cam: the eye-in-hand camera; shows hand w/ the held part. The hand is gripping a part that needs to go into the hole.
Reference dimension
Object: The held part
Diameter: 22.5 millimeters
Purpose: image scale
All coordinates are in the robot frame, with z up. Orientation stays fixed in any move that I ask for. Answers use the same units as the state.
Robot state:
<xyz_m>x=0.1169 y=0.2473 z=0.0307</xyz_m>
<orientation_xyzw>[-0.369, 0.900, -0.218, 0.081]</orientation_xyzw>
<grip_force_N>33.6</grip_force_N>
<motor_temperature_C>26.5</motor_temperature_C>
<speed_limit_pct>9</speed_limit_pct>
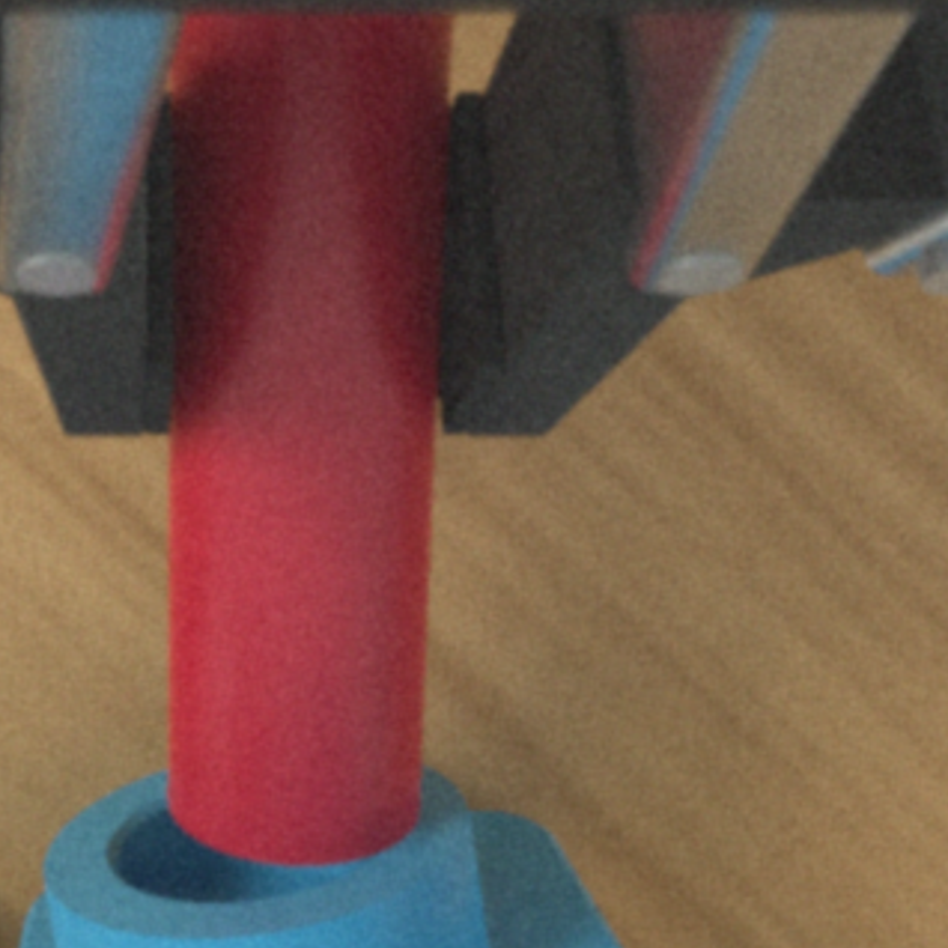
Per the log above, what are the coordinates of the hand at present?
x=0.1169 y=0.2473 z=0.0307

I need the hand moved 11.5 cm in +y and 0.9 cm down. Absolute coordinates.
x=0.1169 y=0.3623 z=0.0217
